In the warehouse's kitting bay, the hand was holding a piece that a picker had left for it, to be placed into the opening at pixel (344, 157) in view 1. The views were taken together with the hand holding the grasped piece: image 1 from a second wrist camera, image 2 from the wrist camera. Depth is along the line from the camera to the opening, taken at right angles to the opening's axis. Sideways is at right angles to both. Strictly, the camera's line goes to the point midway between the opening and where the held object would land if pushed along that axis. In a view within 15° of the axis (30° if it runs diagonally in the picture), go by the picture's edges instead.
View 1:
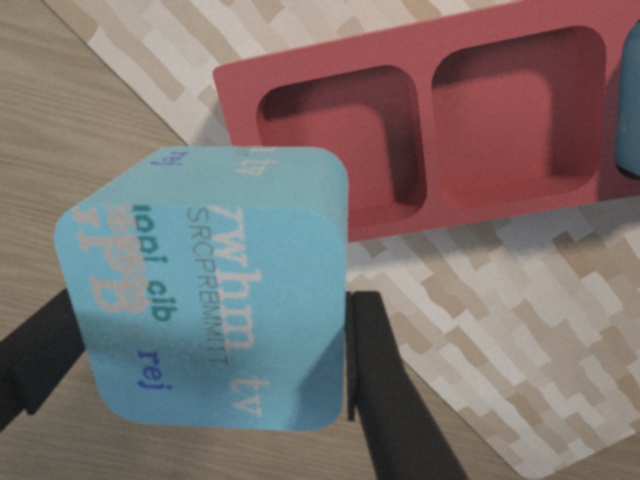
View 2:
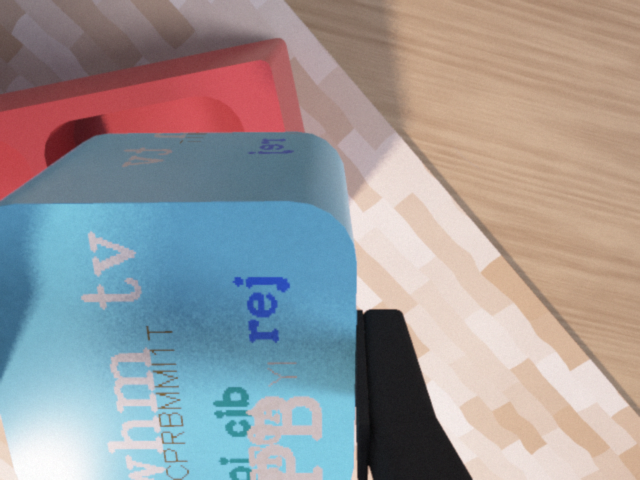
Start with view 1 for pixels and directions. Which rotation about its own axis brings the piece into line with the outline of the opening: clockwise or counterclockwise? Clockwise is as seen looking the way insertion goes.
Counterclockwise
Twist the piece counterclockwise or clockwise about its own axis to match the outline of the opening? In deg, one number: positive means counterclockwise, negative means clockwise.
+11
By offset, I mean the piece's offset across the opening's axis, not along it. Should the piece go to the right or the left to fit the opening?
It should go to the right.
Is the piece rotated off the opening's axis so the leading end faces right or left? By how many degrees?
2° right
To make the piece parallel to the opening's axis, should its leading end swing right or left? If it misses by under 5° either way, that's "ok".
ok
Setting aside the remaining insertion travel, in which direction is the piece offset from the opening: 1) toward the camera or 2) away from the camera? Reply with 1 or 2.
2
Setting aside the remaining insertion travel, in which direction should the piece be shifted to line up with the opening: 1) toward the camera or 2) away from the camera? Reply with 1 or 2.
1
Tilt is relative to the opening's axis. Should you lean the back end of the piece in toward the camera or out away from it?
toward
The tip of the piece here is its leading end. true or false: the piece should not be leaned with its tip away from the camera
false
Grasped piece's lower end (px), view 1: (250, 242)
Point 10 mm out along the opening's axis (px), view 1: (344, 164)
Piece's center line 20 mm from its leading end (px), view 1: (233, 279)
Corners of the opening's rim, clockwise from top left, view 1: (248, 92), (413, 58), (430, 215), (285, 239)
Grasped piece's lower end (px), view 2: (214, 261)
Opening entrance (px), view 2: (162, 206)
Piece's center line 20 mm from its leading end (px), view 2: (197, 308)
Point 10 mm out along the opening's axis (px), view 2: (153, 219)
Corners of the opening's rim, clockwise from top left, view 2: (31, 128), (233, 88), (281, 277), (102, 306)
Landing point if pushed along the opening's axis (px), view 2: (250, 175)
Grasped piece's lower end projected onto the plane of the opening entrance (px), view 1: (274, 182)
